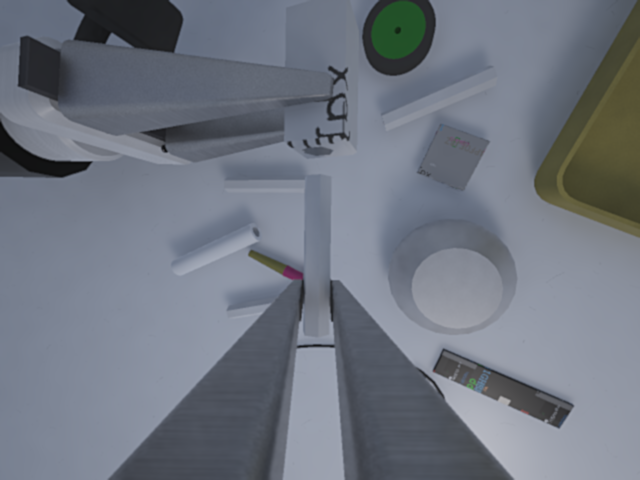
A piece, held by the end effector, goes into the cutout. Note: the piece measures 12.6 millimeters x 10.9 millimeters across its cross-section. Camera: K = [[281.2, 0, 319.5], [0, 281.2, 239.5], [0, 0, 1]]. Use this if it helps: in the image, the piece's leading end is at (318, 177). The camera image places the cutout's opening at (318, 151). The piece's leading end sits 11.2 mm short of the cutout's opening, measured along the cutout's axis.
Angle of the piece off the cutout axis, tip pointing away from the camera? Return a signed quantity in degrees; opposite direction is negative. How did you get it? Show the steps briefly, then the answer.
If it were straight, the piece would be seen about 78° from end-on
It's seen about 78° from end-on
Its back end leans 78 - 78 = 0°
So: 0

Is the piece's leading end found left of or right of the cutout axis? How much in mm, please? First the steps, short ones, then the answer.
Tip at (318, 177), cutout at (318, 151)
Gap along the axis ≈ 11.2 mm
Pushed straight in, it lands at (318, 151)
Its miss has a component of 0.1 px left
Scale that way ≈ 2.27 px/mm
Offset = 0.1 / 2.27 = 0.0 mm
So: 0.0 mm
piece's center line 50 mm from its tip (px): (316, 290)
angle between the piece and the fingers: 74°
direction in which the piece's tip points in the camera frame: [0.01, -1.00, -0.01]
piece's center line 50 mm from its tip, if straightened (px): (316, 290)
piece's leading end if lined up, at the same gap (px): (318, 176)
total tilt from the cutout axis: 0°
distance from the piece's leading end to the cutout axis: 0.6 mm
